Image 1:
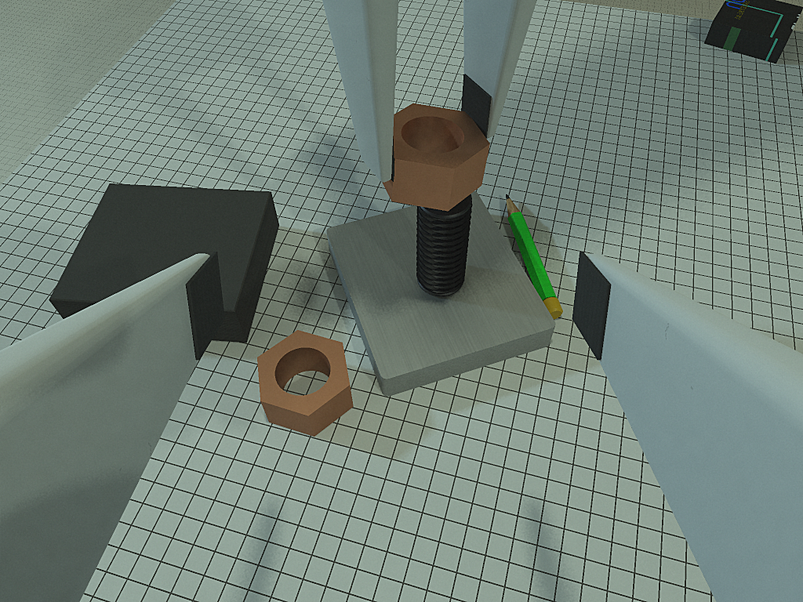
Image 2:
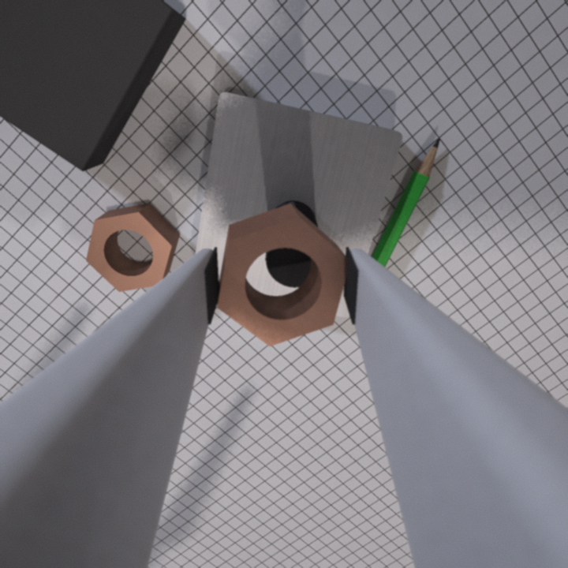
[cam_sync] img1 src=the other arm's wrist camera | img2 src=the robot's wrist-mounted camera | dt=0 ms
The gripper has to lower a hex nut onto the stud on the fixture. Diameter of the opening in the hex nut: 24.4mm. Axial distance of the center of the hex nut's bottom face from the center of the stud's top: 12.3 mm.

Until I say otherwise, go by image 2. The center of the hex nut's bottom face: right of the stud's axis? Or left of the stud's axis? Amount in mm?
6.8 mm left
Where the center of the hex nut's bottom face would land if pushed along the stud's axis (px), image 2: [277, 253]
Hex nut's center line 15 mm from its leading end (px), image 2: [281, 278]
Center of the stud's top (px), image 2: [295, 260]
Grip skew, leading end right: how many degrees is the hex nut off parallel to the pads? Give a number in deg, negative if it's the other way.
-6
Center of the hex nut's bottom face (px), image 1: [427, 176]
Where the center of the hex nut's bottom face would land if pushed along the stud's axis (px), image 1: [427, 198]
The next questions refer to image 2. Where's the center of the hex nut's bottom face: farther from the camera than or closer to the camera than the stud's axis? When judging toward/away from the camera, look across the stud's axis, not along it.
Closer
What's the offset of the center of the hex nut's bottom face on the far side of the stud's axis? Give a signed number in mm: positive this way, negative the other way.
-3.3
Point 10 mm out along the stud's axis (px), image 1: [445, 179]
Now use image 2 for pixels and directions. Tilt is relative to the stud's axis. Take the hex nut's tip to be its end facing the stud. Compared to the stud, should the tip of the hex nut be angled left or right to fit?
Right.
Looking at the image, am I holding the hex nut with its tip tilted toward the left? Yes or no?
Yes
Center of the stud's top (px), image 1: [444, 197]
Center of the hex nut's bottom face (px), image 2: [277, 264]
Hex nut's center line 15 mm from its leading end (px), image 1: [431, 146]
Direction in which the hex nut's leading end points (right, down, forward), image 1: [-0.06, 0.66, 0.75]
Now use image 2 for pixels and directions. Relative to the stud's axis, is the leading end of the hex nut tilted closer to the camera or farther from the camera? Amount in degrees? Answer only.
1° farther
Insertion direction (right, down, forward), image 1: [0.02, 0.60, 0.80]
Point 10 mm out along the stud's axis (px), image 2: [296, 270]
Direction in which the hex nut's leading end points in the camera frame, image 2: [-0.11, -0.36, 0.93]
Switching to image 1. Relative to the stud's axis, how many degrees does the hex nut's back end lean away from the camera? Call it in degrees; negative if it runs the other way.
5
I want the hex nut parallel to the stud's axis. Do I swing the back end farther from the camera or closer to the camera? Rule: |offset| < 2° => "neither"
Closer
